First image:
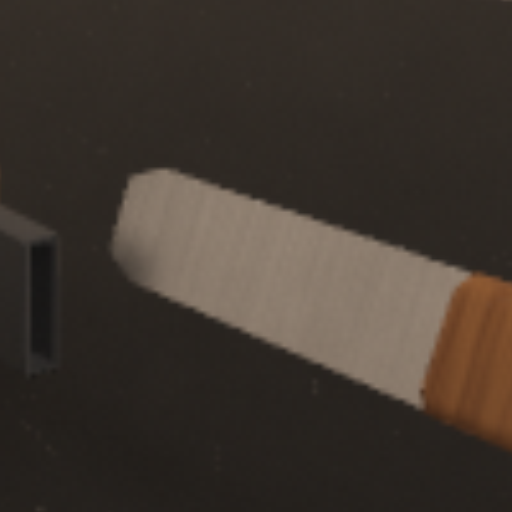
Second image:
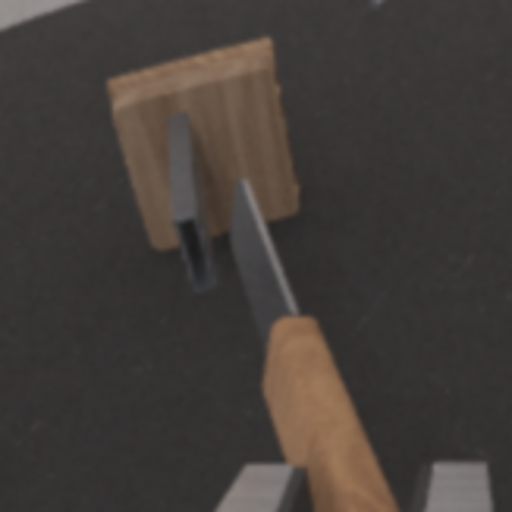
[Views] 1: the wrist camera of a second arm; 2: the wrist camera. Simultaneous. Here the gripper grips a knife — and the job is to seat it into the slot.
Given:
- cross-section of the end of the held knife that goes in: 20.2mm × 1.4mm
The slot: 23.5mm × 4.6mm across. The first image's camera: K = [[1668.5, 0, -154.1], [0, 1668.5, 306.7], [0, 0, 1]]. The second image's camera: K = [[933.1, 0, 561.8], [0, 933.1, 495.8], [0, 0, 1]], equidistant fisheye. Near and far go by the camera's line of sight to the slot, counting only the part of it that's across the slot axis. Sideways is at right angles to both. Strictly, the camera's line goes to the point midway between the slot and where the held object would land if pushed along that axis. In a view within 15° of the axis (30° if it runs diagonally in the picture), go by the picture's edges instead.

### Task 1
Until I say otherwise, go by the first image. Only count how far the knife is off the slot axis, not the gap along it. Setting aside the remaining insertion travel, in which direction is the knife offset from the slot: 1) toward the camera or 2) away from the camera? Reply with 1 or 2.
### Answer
2

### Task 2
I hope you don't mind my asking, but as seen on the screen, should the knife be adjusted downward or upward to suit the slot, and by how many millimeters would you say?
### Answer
Downward, 21 mm

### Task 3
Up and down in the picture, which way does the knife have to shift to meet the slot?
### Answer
Down

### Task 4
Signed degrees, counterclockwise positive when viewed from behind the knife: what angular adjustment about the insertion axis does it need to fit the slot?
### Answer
+20

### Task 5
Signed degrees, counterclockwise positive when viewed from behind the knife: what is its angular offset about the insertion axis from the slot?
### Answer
-20

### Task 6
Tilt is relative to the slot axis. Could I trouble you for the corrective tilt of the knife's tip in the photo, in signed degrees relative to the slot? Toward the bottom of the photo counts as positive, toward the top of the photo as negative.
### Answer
-2°

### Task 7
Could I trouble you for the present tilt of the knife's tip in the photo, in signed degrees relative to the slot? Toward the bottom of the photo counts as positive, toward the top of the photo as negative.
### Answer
+2°

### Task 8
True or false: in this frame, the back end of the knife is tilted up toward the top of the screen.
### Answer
True

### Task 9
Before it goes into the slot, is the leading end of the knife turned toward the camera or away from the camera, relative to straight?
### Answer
toward

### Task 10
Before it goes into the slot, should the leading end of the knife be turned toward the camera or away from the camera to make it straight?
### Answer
away

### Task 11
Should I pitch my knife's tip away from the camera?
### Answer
Yes.
